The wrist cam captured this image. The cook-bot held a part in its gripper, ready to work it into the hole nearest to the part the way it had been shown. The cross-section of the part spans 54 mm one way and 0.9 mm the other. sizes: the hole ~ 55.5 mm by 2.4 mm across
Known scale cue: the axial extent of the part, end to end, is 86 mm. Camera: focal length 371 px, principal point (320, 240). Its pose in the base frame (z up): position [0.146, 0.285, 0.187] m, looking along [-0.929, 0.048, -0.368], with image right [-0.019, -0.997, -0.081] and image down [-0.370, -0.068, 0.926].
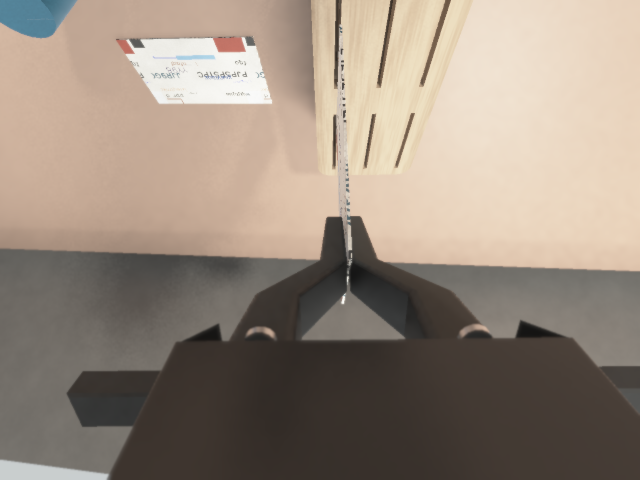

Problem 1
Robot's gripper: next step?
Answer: It's lined up and straight, so push it straight in.
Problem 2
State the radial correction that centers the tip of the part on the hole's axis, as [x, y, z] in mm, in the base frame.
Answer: [0.1, -0.1, 0.0]
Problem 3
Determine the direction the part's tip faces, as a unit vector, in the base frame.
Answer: [-0.01, 0.09, -1.00]
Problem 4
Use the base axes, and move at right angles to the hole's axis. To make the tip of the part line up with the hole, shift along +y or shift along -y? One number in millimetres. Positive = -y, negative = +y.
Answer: 0.1
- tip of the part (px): (338, 83)
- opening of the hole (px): (337, 41)
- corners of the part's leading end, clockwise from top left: (339, 27), (342, 27), (338, 124), (336, 124)
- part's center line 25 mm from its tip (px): (340, 133)
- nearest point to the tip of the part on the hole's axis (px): (339, 83)
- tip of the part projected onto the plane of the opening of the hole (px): (337, 41)
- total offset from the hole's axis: 0.2 mm
